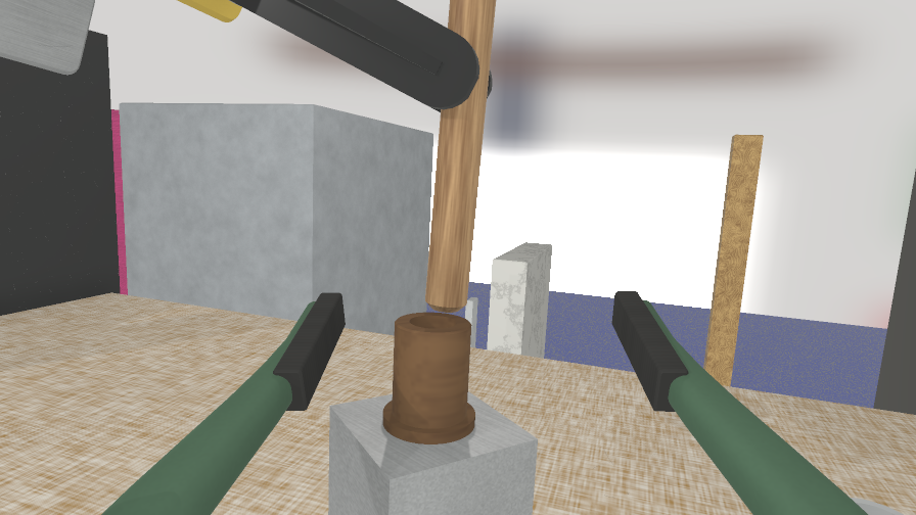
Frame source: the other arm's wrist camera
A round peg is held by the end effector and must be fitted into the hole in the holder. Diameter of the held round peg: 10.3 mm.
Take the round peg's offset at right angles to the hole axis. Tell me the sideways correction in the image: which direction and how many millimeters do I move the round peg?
Left, 2.7 mm

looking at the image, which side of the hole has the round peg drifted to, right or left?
right

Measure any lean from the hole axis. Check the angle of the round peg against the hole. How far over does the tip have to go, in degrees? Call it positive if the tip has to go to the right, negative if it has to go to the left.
+2°

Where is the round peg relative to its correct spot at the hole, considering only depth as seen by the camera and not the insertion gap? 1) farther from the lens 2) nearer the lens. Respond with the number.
1

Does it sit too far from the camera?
Yes.
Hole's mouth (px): [433, 321]
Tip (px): [445, 308]
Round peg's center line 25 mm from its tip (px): [454, 206]
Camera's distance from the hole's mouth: 12.1 cm
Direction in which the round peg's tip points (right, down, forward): [-0.09, 0.98, 0.17]
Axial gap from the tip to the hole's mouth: 0.3 mm
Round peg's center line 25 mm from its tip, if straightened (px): [450, 206]
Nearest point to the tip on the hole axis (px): [433, 320]
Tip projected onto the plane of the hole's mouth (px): [445, 309]
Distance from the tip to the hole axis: 11.4 mm
